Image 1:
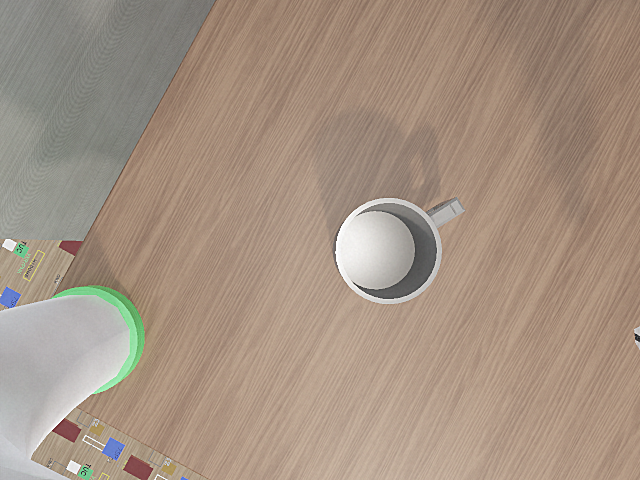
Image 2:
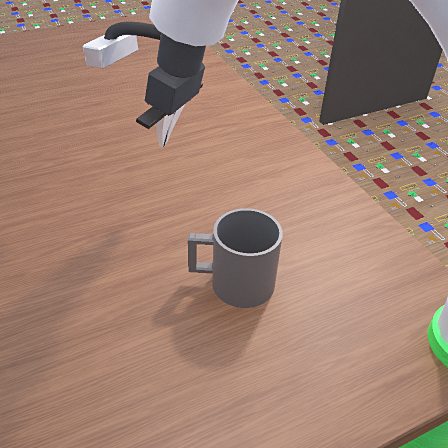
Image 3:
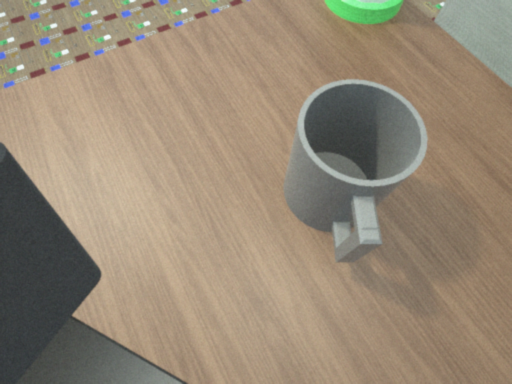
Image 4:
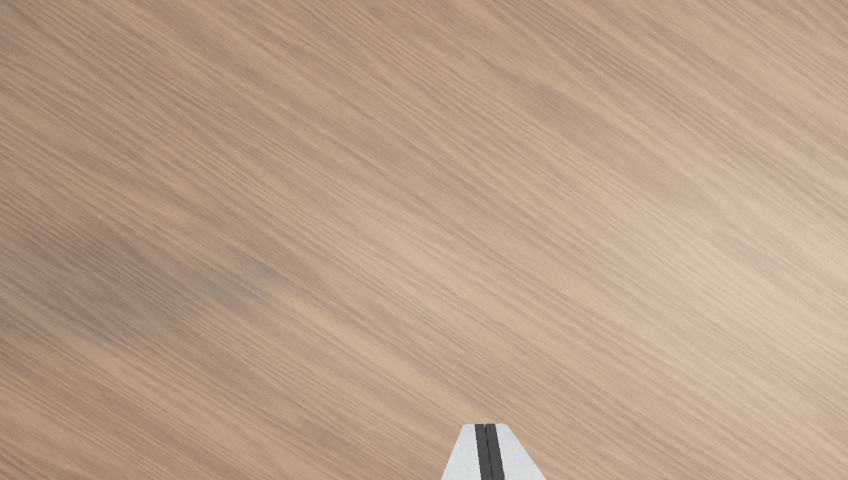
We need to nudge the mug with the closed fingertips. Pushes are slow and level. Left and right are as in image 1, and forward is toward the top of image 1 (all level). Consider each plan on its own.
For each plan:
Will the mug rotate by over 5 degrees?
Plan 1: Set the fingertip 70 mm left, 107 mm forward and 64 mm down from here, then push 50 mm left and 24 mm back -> No
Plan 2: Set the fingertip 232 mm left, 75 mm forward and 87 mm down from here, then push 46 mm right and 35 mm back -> Yes
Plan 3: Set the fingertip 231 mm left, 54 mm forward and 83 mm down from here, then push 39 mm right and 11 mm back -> Yes
